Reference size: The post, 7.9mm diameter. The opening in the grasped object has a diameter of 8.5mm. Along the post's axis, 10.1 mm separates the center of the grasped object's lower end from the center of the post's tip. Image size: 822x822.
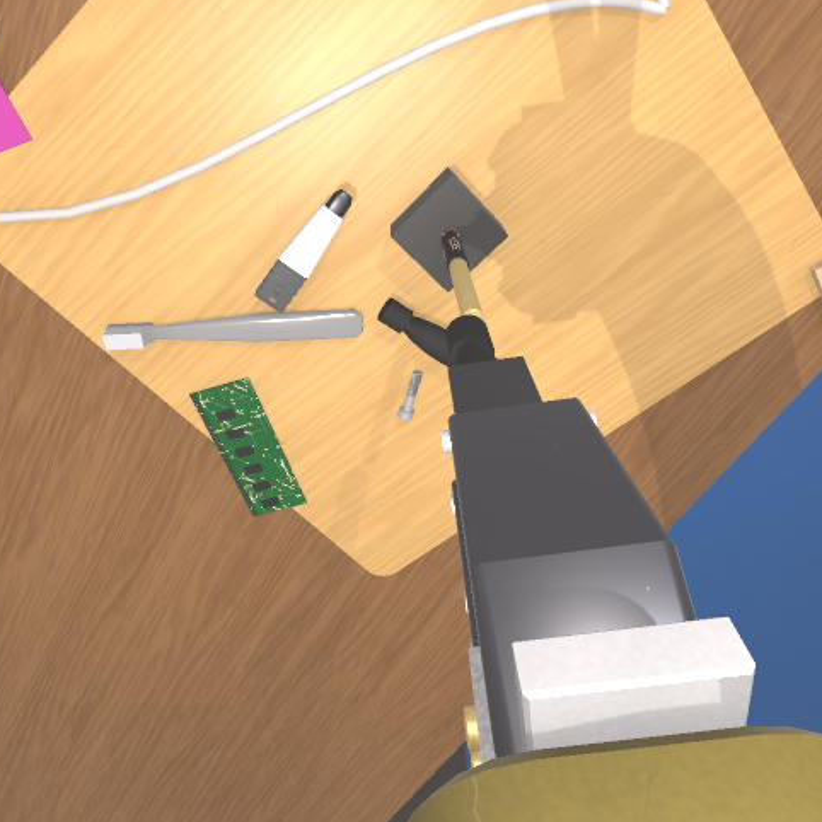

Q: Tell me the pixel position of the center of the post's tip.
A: (473, 319)

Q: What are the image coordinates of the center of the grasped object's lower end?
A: (466, 333)

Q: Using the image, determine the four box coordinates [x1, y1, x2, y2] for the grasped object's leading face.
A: [445, 314, 487, 352]

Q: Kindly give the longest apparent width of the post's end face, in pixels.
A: 18

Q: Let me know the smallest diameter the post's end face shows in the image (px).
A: 16

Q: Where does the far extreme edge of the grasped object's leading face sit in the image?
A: (471, 351)

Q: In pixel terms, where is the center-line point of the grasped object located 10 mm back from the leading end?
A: (470, 348)

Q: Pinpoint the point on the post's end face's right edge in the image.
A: (481, 317)

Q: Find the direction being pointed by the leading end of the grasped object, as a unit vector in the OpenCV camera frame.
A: [-0.06, -0.54, 0.84]

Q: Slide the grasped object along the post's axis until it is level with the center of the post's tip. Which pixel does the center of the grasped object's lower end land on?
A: (463, 322)
